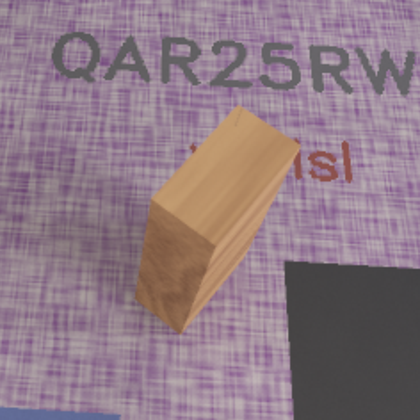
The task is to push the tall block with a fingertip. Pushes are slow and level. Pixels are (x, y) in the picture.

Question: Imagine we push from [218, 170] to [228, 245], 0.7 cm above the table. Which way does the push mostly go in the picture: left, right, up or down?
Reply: down

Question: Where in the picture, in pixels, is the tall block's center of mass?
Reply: [206, 233]

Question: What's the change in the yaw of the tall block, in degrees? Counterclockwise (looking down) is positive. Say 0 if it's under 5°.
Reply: -18
